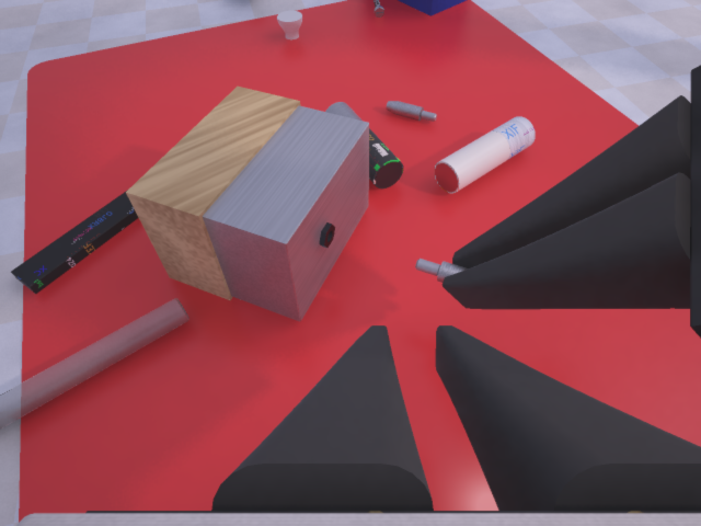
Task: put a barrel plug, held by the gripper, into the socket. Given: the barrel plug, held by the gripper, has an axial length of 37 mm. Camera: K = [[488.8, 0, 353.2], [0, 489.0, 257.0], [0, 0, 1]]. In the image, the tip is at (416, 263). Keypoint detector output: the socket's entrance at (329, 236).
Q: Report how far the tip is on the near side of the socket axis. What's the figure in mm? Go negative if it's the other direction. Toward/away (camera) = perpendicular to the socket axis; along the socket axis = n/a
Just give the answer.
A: 0.0
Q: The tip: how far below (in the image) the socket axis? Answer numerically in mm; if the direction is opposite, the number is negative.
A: 0.0
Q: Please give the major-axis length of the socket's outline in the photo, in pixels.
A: 12
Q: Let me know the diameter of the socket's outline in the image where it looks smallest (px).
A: 4
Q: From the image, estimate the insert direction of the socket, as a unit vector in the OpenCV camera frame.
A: [-0.92, -0.30, 0.27]
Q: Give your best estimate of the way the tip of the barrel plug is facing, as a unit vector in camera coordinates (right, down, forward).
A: [-0.92, -0.30, 0.27]
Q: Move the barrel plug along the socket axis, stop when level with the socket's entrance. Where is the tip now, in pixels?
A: (329, 236)
